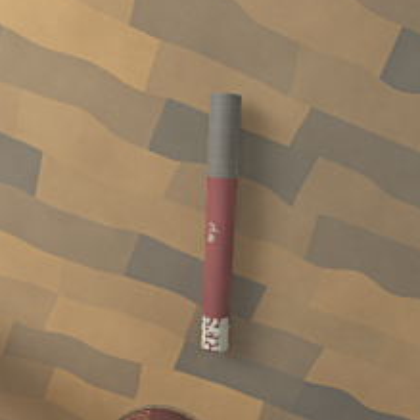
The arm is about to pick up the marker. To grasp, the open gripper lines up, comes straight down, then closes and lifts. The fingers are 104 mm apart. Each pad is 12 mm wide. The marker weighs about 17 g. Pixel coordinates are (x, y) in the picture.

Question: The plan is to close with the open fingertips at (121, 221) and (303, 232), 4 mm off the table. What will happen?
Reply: It's held firmly, and lifts cleanly.
